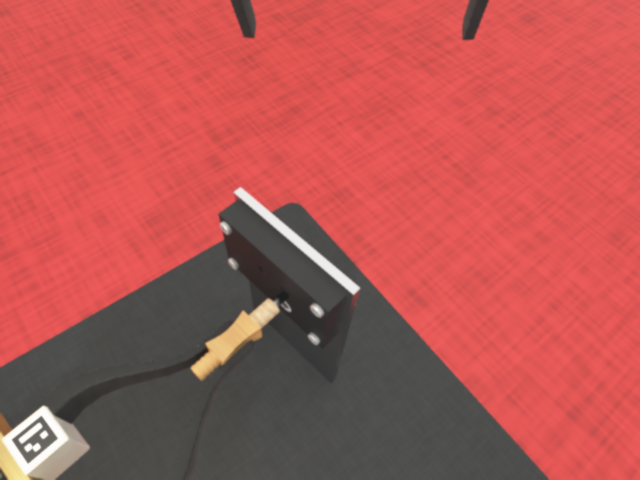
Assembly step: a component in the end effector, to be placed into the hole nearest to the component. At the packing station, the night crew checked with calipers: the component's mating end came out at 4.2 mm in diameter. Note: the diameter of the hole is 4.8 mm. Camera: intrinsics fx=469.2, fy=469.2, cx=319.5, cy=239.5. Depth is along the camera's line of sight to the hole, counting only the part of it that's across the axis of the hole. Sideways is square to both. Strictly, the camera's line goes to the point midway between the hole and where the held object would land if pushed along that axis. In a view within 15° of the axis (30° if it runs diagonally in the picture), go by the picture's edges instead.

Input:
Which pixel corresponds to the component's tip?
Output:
(286, 294)

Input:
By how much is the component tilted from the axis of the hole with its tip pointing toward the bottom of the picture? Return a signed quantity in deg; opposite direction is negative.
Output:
0.1

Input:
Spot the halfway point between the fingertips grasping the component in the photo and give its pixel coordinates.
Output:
(243, 333)

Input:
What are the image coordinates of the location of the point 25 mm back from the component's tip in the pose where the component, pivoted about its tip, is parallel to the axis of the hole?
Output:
(245, 330)

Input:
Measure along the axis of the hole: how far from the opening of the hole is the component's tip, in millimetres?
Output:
1.4 mm

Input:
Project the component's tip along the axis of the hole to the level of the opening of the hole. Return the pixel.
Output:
(288, 292)

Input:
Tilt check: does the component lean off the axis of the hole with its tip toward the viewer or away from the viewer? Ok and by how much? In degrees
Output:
away, 0.2°

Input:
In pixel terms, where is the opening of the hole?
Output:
(284, 290)

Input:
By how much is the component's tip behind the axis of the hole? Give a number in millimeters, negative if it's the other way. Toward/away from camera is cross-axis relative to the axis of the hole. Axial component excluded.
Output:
-3.2

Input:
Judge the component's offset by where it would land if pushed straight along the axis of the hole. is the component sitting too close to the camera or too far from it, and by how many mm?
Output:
too close to the camera, 3.2 mm

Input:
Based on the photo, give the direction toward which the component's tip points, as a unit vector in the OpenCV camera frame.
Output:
[0.69, -0.59, 0.42]
